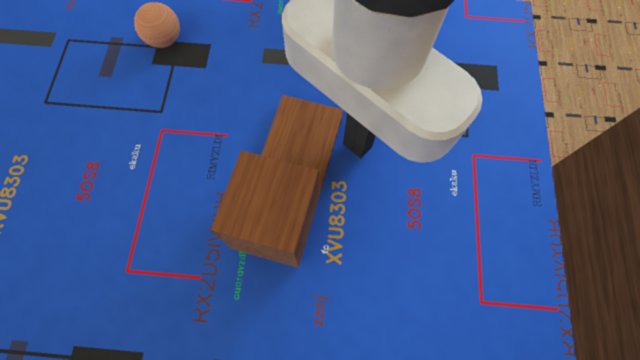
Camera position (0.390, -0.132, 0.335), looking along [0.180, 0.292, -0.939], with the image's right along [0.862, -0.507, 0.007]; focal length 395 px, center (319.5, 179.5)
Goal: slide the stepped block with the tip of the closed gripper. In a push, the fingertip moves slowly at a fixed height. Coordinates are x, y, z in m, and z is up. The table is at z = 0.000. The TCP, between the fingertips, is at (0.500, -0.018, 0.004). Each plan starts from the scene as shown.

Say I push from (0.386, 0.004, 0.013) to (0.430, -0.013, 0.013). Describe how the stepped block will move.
It slides, and turns clockwise by about 35° (seen from above).

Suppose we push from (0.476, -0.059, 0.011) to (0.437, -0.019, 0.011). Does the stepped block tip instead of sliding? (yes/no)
no

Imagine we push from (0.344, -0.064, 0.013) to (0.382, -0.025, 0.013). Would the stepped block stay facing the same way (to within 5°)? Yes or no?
No

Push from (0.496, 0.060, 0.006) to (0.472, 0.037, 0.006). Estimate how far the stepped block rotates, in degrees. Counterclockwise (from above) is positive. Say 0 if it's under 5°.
0

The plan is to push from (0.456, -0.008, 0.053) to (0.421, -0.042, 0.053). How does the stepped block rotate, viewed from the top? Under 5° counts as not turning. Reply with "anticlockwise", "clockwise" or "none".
clockwise

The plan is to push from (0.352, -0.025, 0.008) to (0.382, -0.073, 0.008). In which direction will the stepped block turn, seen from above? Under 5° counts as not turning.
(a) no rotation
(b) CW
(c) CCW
c

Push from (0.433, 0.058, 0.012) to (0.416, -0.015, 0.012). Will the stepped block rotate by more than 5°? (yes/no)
yes

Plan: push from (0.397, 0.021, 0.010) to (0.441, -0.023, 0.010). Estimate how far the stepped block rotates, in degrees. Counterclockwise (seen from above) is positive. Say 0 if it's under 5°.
-42

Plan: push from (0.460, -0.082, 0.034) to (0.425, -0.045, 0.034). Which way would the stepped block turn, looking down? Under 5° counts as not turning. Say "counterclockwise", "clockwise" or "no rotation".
no rotation

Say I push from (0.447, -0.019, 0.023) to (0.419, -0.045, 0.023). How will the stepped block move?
It slides, and turns clockwise by about 20° (seen from above).
